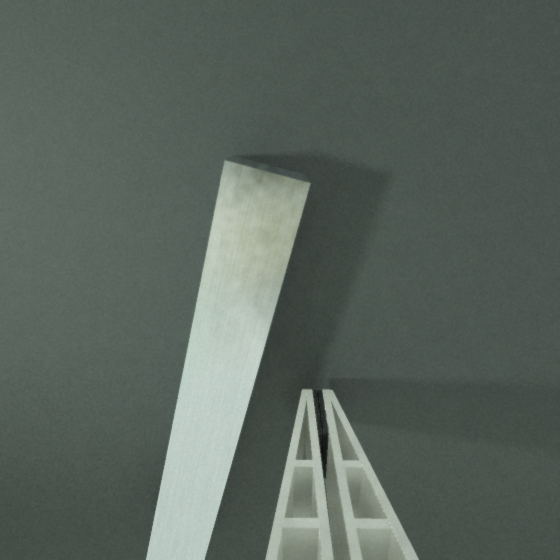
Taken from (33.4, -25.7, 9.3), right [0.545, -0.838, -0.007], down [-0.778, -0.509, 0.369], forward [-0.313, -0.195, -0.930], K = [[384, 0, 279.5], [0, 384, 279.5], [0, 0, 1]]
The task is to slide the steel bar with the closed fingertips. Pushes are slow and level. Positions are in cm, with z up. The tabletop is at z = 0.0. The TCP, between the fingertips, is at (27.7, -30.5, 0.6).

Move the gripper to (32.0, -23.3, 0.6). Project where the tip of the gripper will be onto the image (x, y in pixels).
(150, 122)

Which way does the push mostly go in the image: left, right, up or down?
up

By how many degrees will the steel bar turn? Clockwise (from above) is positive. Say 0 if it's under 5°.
-24

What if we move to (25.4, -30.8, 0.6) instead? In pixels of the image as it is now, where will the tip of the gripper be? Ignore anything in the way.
(279, 466)
